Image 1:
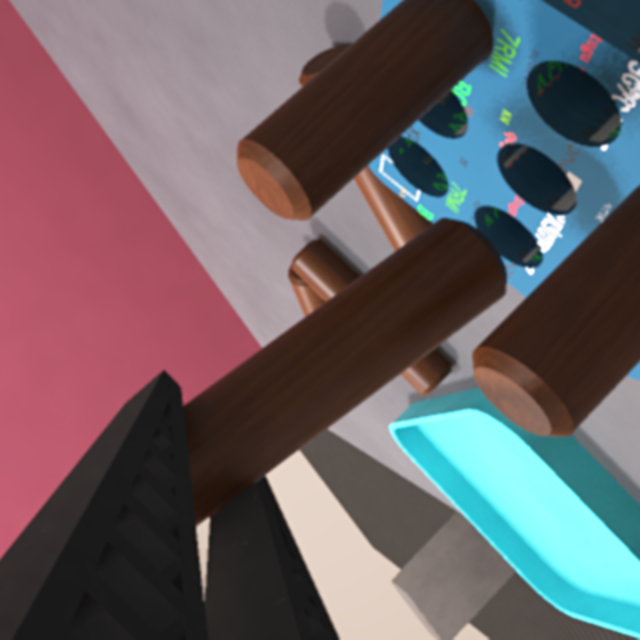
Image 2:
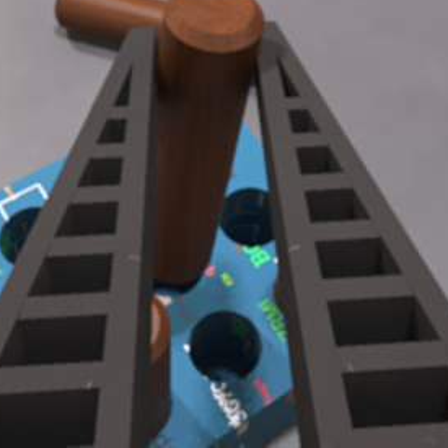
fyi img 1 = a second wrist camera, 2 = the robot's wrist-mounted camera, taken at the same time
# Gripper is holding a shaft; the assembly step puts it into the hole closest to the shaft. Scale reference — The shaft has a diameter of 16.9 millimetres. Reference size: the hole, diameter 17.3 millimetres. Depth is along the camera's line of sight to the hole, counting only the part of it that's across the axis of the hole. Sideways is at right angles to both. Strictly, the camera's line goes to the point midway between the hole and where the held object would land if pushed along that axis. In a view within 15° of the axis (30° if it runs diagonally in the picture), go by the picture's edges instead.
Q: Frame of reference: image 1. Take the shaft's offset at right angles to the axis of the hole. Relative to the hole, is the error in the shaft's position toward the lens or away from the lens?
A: Toward the lens
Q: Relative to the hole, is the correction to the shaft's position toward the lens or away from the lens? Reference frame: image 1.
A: Away from the lens
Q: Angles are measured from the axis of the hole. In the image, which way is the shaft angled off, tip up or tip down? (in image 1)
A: Tip down
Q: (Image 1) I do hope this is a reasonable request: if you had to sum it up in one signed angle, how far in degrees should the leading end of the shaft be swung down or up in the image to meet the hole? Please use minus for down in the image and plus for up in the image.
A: +7°
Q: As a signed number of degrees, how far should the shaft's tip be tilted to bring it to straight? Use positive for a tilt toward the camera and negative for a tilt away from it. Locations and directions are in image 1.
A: -3°
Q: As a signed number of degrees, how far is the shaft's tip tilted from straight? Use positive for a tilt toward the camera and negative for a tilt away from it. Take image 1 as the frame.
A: +3°
